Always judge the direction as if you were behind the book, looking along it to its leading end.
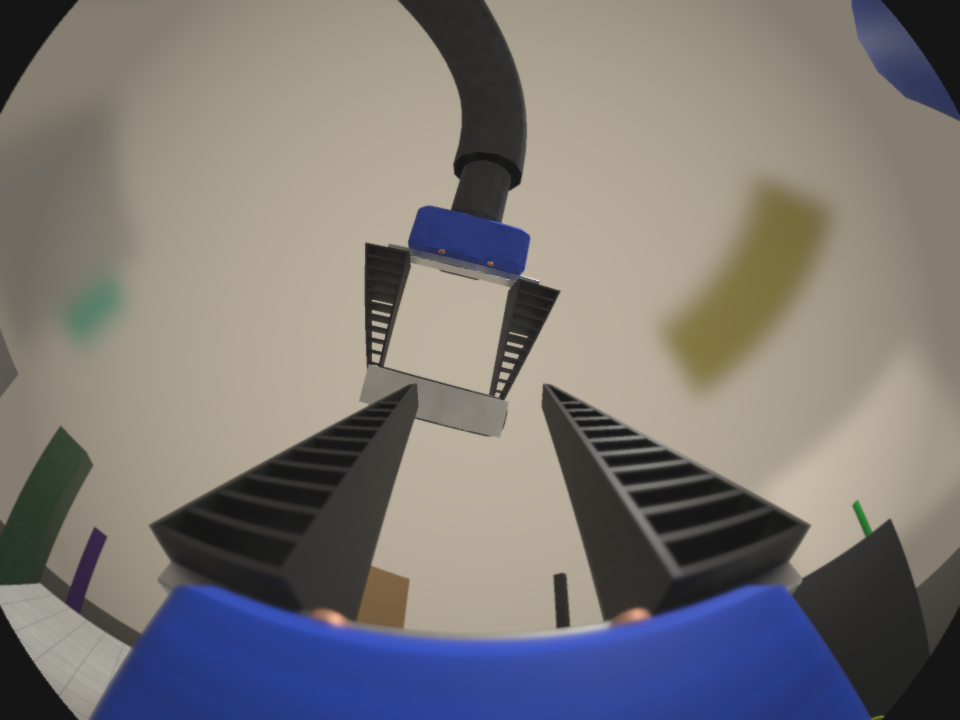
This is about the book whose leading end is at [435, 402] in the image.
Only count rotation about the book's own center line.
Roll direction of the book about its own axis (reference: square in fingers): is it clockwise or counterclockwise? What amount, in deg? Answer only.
counterclockwise, 2°
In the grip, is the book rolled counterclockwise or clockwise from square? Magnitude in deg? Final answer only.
counterclockwise, 2°
